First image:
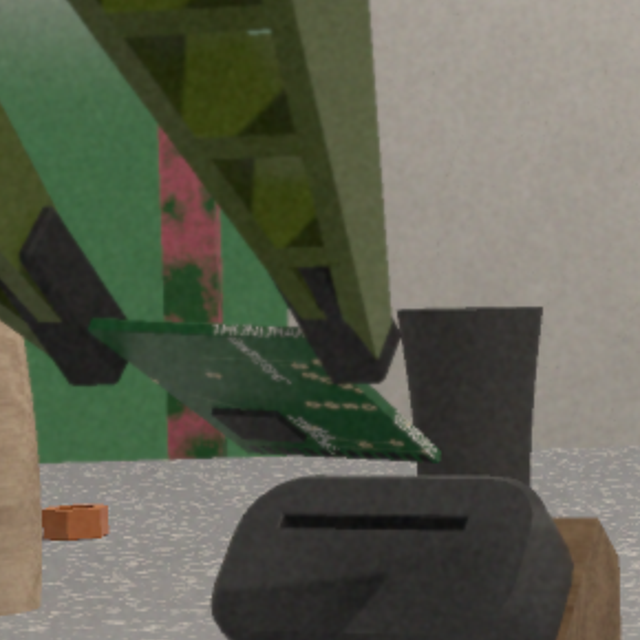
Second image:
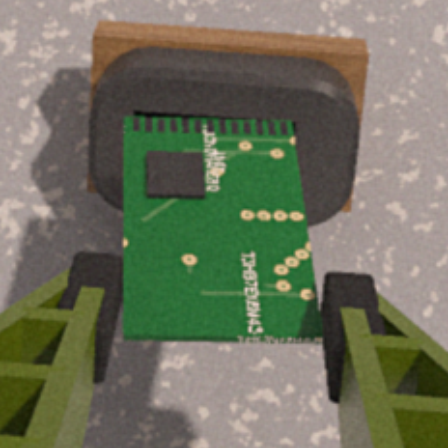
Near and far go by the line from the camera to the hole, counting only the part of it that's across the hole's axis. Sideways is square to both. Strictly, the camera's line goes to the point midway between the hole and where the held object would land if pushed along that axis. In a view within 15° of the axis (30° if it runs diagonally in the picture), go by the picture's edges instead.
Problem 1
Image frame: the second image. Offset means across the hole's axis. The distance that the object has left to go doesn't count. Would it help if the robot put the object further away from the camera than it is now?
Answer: Yes

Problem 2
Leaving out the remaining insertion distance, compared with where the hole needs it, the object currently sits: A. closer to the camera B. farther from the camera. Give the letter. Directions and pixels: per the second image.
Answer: A

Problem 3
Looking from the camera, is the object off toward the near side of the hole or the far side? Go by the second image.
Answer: Near side

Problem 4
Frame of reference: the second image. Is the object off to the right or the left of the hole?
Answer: It's off to the left.

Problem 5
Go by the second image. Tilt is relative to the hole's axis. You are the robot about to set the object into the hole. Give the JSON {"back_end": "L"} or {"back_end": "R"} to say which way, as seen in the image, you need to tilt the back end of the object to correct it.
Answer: {"back_end": "L"}

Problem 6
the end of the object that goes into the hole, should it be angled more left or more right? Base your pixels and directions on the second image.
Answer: right

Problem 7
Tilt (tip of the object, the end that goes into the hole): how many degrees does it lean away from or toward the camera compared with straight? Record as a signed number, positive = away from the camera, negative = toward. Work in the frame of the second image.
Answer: -18°

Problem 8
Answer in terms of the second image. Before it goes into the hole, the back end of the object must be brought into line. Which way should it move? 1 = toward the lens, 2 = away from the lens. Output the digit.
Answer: 1

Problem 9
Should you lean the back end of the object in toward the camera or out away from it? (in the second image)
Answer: toward
